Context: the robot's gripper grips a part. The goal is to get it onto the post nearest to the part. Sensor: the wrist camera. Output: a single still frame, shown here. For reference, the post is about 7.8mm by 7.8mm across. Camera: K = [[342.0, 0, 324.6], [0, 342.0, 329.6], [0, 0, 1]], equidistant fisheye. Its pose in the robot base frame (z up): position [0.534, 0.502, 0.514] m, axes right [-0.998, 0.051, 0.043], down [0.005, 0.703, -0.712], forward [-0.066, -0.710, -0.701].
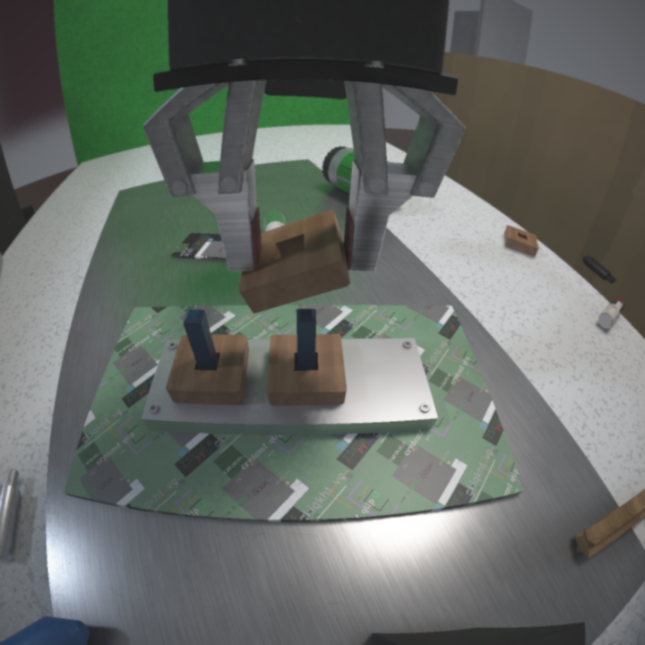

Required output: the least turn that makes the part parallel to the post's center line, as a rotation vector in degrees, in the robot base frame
[2, -21, 0]

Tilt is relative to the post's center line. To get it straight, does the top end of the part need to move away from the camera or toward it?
Away

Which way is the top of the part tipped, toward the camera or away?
toward

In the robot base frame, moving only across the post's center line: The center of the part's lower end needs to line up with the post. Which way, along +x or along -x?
-x

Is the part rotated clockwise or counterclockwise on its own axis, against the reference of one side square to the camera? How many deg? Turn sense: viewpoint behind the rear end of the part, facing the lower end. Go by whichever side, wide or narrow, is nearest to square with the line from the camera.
15° clockwise

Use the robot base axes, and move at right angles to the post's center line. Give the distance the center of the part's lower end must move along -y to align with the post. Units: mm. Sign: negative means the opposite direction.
-1

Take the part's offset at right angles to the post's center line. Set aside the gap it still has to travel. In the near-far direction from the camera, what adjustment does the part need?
Move it nearer the camera.

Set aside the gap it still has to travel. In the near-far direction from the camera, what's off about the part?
It's too far from the camera.

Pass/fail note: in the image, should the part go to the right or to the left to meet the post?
To the right

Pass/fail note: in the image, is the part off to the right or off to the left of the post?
Off to the left

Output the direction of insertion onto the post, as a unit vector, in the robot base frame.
[0.00, 0.00, -1.00]

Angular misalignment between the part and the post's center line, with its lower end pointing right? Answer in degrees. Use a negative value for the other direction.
+21

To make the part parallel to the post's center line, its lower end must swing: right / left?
Left
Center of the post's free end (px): (306, 312)
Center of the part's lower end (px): (299, 269)
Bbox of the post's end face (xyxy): [301, 308, 311, 315]
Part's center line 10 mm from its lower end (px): (289, 247)
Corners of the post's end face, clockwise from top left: (301, 308), (311, 308), (311, 315), (301, 315)
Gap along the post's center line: 20 mm
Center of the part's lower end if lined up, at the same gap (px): (306, 271)
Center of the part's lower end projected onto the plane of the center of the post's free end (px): (300, 309)
